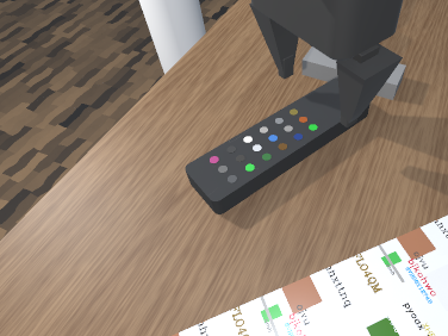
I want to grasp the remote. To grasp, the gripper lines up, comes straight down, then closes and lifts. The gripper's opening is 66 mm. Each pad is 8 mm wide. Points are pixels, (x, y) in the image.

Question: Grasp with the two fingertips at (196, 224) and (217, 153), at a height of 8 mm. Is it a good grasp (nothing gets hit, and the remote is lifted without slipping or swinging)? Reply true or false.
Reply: false
